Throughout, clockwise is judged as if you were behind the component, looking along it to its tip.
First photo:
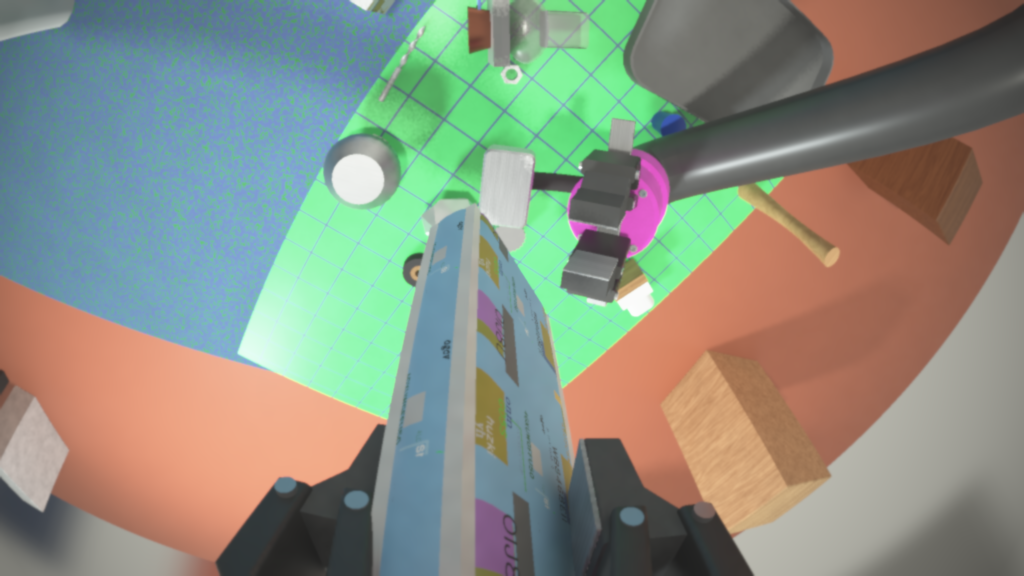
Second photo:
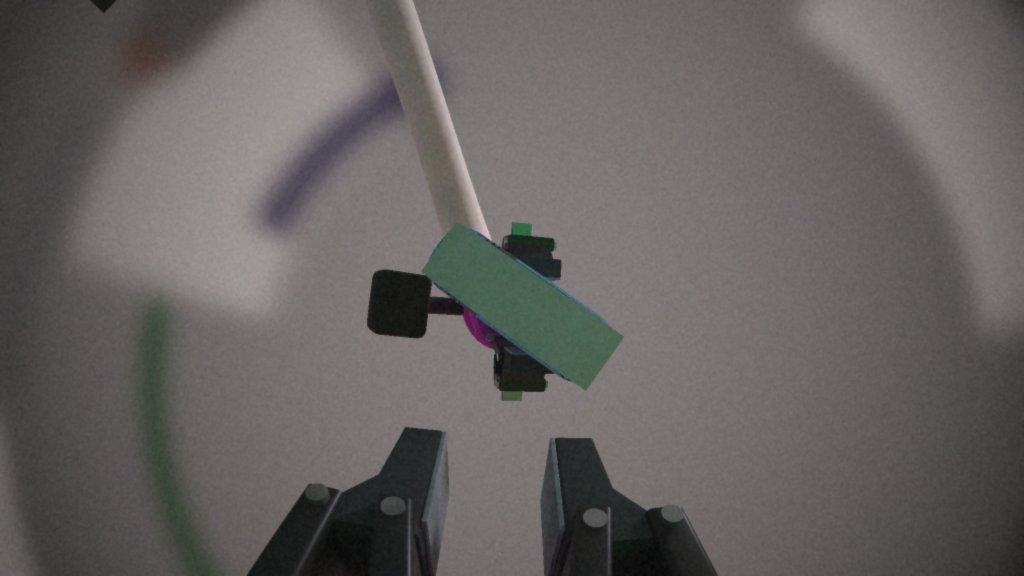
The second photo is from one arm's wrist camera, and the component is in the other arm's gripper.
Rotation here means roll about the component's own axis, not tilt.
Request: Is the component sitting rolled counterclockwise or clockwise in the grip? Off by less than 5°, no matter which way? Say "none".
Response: Counterclockwise
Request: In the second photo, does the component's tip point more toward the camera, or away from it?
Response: Toward
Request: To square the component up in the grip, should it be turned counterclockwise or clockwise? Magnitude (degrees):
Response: Clockwise, 32°
